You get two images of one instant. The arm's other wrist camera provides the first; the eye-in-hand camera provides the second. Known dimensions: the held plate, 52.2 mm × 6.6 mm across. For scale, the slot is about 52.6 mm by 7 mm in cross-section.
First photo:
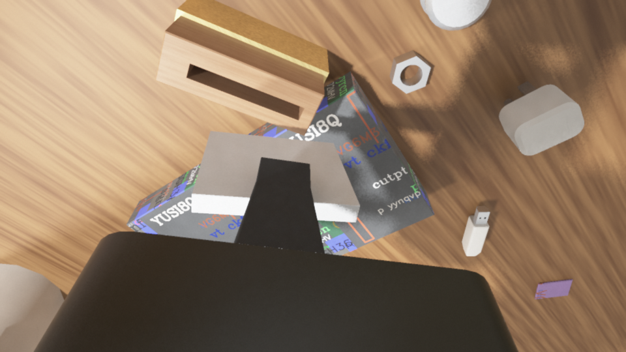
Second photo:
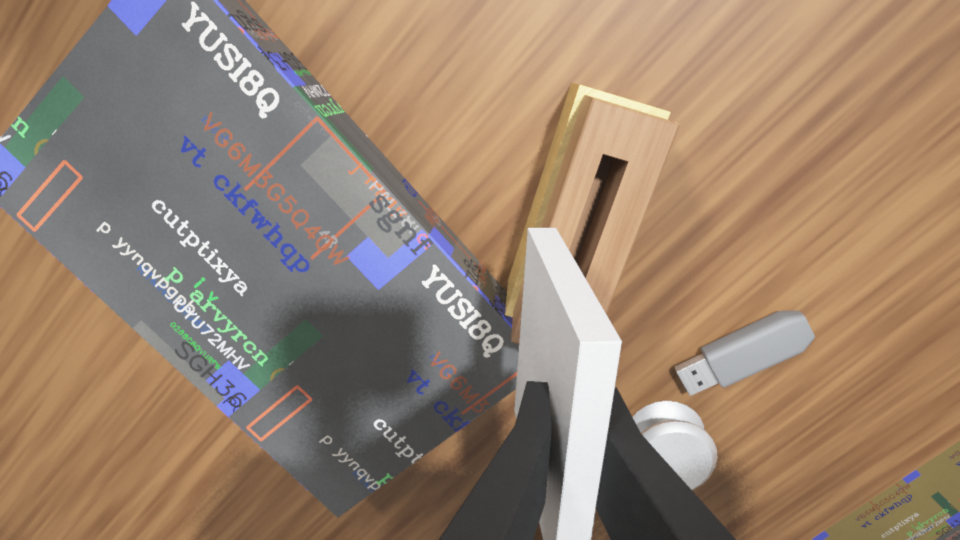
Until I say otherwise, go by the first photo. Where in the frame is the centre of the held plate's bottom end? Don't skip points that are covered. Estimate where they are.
[272, 144]
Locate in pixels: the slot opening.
[246, 93]
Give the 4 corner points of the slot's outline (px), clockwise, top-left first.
[189, 63], [304, 108], [298, 120], [186, 77]
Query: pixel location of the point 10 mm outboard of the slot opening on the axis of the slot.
[243, 103]
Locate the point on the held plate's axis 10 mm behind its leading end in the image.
[273, 153]
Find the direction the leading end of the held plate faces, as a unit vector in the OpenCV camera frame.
[-0.12, -0.47, 0.87]
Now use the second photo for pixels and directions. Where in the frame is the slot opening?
[582, 251]
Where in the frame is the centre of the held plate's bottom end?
[533, 325]
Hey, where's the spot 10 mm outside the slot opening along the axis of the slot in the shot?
[585, 262]
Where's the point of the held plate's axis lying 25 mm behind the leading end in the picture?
[553, 383]
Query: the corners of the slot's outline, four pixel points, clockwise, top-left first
[602, 153], [628, 161], [563, 338], [540, 331]
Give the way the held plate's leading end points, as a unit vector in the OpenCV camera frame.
[-0.09, -0.41, 0.91]
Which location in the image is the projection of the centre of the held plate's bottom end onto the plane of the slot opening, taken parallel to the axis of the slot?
[532, 298]
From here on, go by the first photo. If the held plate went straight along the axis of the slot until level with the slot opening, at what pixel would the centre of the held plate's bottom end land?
[276, 122]
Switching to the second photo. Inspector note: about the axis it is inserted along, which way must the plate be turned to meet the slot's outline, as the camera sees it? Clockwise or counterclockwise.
clockwise
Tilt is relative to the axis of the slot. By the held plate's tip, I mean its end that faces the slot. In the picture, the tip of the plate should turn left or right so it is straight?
right
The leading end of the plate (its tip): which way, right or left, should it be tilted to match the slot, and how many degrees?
Right, 8°
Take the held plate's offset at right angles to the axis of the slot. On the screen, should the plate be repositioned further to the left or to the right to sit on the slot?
It should be repositioned further to the right.
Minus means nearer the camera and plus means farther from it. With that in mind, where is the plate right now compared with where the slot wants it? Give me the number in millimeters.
+12 mm
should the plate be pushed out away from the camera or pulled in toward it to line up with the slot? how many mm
pulled in toward the camera, 12 mm
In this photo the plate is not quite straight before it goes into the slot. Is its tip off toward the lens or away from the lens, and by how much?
Toward the lens, 8°
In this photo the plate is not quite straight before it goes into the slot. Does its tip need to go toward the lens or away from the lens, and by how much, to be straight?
Away from the lens, 8°
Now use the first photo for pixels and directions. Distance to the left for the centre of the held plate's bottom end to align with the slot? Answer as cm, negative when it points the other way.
1.6
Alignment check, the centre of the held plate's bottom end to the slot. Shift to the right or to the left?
Left
